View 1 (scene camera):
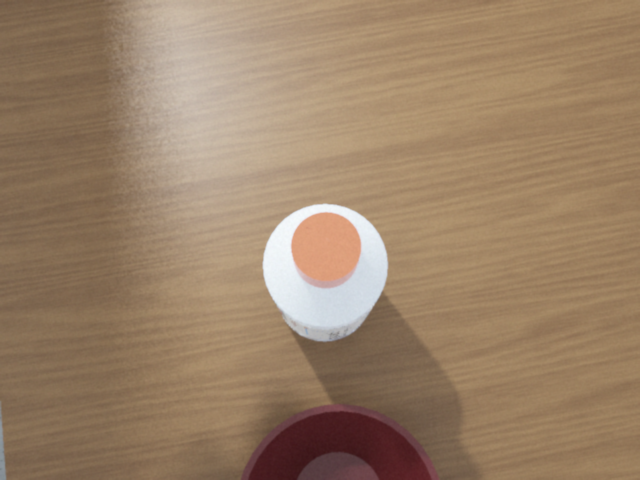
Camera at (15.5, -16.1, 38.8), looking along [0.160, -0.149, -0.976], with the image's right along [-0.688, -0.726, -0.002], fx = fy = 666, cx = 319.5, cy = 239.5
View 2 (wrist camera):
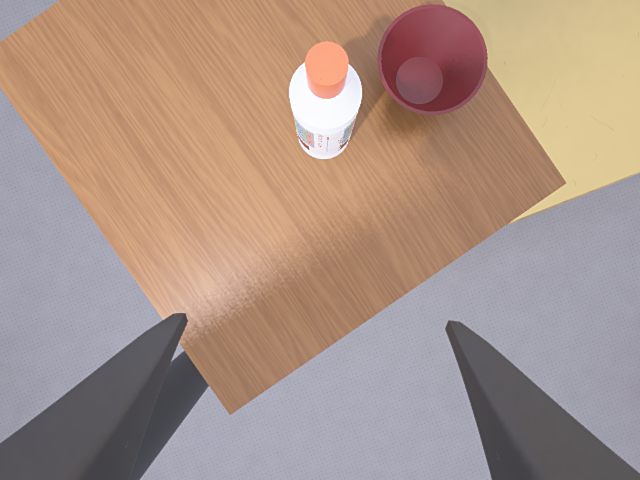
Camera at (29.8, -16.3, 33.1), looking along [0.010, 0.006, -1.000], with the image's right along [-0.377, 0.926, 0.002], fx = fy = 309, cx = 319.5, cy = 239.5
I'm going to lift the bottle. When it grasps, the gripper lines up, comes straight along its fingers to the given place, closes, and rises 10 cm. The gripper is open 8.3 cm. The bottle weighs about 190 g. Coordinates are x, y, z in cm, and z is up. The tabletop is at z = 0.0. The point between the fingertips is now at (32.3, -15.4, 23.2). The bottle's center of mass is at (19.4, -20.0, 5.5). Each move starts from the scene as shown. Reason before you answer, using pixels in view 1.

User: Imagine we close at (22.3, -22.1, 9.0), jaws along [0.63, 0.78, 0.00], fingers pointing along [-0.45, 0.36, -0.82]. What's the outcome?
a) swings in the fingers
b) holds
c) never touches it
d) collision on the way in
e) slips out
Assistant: Open fingertips: (225, 196) and (402, 183)
Their height above the table: 9.0 cm
Way in: clear.
Between the pads: nothing. They close 1.1 cm short of it.
Answer: c

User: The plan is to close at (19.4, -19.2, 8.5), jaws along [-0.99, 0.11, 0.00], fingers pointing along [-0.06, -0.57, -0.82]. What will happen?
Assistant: Open fingertips: (259, 210) and (368, 352)
Their height above the table: 8.5 cm
Way in: clear.
The fingers overlap it by 2.1 cm from their tips.
Width at the pads: 5.3 cm
Once gripped, the pads press on it about 15° from head-on.
Weight: about 190 g
Center of mass: (325, 277)
The pads can hold that.
Answer: It's held firmly, and lifts cleanly.
